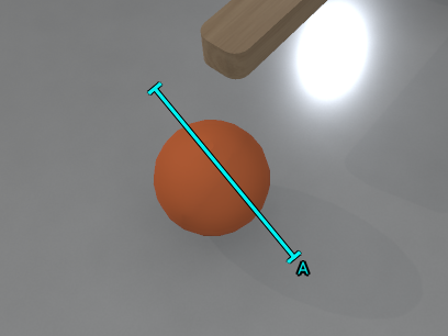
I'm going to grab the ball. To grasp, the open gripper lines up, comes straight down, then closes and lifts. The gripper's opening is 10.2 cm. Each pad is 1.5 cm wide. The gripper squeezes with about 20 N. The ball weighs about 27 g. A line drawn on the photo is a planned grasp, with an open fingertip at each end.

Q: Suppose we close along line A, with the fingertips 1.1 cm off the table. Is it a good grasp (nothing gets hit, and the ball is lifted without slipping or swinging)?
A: Yes
